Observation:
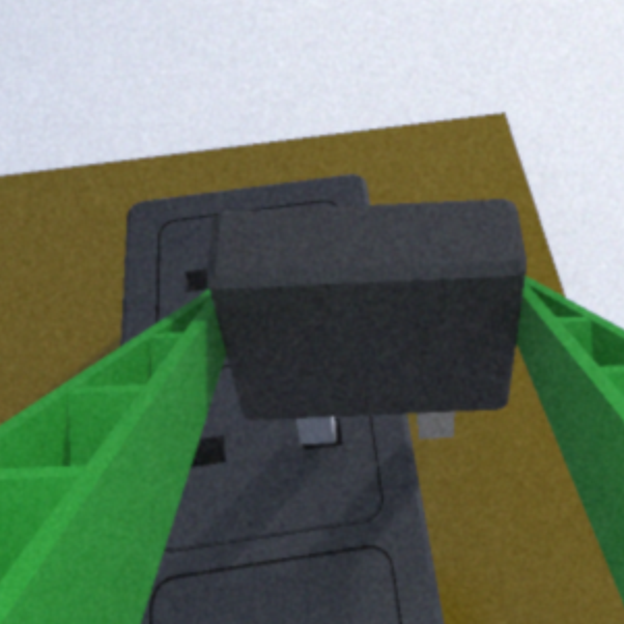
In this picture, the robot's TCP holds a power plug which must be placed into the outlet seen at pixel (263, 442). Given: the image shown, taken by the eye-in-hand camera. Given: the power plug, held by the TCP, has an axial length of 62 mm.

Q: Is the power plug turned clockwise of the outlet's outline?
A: Yes.

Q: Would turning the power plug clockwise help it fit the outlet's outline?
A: No.

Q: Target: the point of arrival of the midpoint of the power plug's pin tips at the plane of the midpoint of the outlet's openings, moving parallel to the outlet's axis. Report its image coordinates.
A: (376, 436)

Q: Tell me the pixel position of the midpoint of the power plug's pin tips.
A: (376, 431)

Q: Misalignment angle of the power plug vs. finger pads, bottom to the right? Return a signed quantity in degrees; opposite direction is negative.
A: 1

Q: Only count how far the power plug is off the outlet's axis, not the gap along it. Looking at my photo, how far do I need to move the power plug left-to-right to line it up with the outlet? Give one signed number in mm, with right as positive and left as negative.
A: -21.2 mm

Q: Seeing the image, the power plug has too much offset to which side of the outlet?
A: The right

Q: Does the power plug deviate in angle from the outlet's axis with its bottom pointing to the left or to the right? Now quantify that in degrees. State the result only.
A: 0 degrees

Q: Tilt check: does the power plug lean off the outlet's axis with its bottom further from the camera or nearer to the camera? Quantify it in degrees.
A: nearer, 1 degree

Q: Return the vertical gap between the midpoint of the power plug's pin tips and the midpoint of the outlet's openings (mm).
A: 2.1 mm

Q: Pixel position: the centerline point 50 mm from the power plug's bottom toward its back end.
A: (367, 282)

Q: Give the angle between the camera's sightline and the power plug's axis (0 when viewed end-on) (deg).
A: 25 degrees
